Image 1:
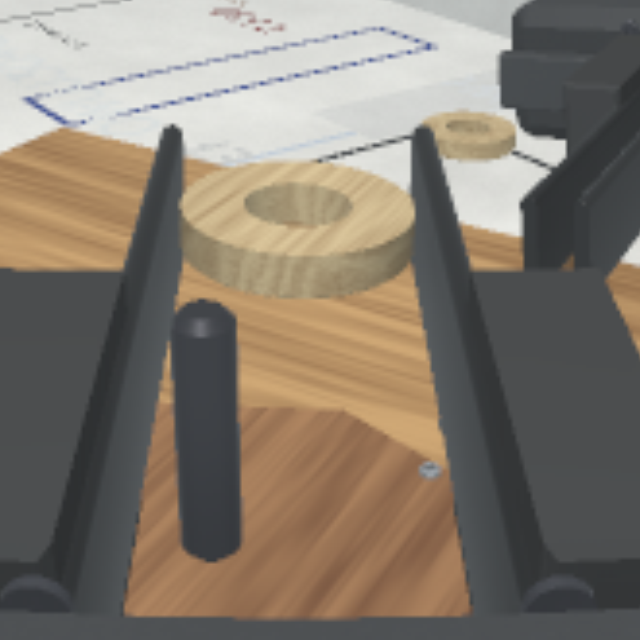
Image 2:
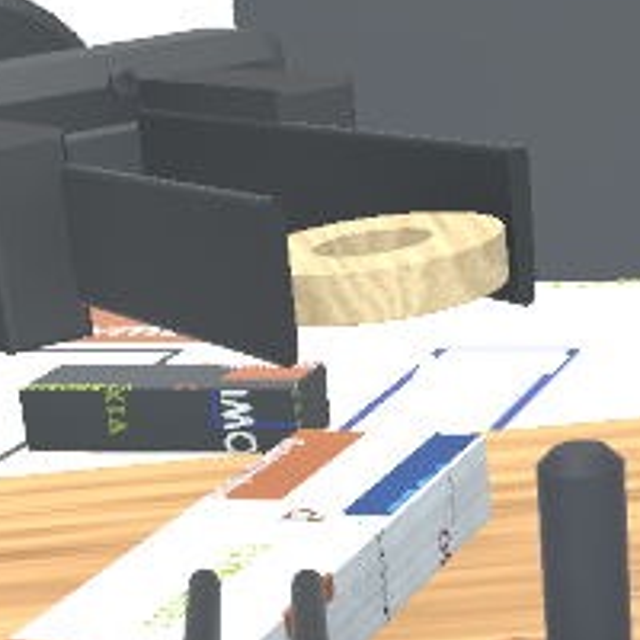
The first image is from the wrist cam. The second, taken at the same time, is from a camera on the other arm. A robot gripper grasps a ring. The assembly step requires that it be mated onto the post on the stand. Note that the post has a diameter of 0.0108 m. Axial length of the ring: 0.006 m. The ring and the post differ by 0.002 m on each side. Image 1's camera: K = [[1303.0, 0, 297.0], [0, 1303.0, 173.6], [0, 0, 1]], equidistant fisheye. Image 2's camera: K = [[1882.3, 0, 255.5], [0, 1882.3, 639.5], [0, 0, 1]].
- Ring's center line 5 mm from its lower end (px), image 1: (297, 212)
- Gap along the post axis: 19.8 mm
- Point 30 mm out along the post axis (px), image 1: (196, 129)
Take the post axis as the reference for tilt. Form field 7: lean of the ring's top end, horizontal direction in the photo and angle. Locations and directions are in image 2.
Left, 2.0°
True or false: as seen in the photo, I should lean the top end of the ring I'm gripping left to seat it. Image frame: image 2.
False
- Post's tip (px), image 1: (202, 309)
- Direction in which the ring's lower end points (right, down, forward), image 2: [0.15, 0.91, 0.38]
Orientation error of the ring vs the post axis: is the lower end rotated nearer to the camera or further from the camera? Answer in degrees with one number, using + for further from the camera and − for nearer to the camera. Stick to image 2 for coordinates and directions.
0.5
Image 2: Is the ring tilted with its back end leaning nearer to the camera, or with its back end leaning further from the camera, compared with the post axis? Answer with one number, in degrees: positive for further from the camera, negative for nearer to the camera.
-0.5
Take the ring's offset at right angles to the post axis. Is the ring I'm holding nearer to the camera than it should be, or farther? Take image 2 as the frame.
It's farther than it should be.
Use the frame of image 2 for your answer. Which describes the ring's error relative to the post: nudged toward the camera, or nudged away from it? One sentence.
It's nudged away from the camera.
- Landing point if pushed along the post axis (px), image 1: (296, 369)
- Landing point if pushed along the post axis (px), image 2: (391, 446)
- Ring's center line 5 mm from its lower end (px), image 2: (373, 252)
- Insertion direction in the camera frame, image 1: [0.00, 0.93, 0.37]
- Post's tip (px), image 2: (579, 447)
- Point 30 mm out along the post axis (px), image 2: (567, 200)
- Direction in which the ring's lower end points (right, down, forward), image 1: [-0.03, 0.92, 0.38]
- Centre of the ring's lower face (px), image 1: (296, 245)
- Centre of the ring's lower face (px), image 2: (378, 292)
